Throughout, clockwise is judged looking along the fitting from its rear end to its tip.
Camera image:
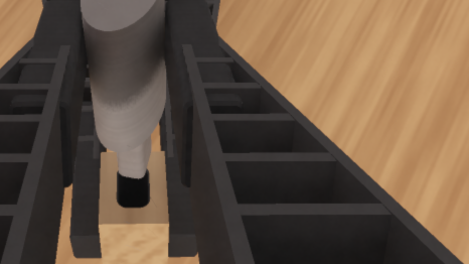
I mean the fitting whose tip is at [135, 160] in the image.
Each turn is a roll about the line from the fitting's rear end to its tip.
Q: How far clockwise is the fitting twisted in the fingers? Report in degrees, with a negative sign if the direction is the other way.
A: 14
